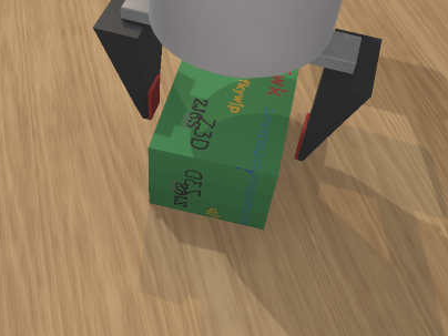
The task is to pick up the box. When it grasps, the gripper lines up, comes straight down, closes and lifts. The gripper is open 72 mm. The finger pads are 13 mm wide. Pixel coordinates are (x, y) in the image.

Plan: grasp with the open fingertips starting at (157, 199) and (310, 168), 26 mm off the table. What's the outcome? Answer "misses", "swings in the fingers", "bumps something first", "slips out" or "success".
slips out
